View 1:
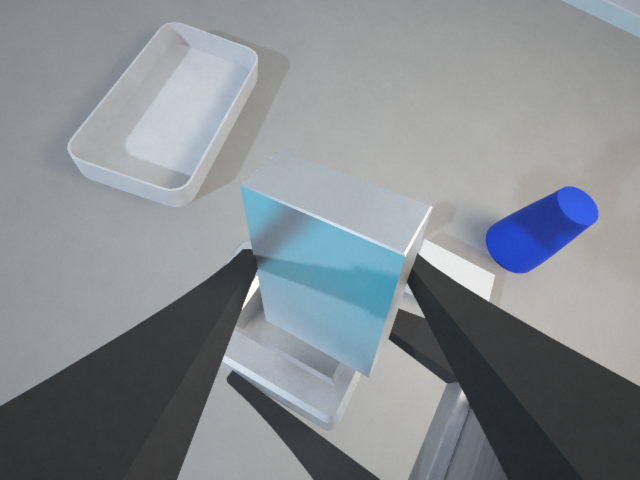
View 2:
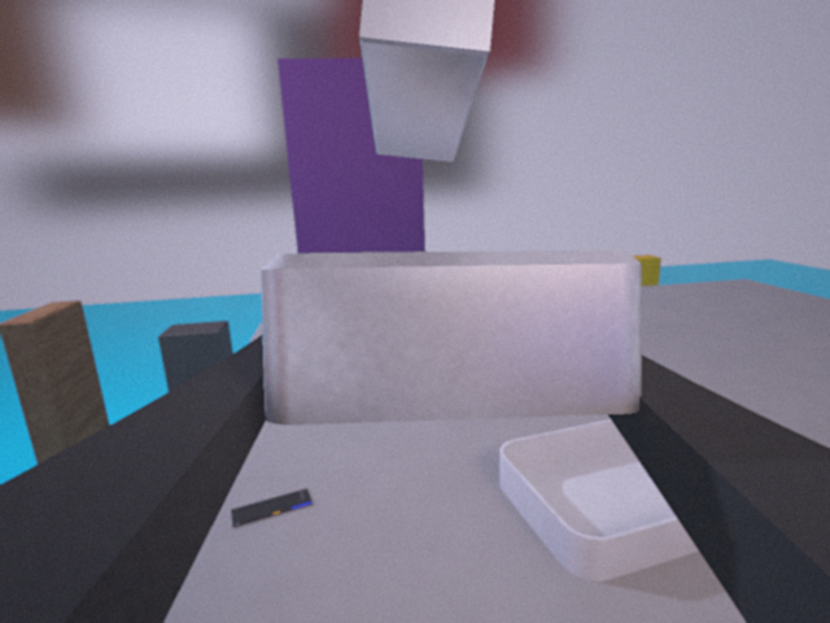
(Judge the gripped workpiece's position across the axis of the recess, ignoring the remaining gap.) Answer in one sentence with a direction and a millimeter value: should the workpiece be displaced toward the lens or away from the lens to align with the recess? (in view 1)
It should be displaced 10 mm away from the lens.

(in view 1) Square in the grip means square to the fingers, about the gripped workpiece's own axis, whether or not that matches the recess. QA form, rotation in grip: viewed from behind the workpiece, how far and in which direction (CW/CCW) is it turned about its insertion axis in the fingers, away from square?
30° CW

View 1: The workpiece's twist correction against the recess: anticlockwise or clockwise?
The twist correction is anticlockwise.

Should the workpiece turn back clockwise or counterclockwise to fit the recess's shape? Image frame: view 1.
counterclockwise

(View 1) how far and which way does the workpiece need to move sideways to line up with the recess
10 mm left

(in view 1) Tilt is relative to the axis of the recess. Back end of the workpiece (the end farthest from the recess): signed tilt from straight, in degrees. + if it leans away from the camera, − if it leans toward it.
7°

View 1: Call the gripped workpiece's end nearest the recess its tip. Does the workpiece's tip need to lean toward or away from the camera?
It needs to lean away from the camera.
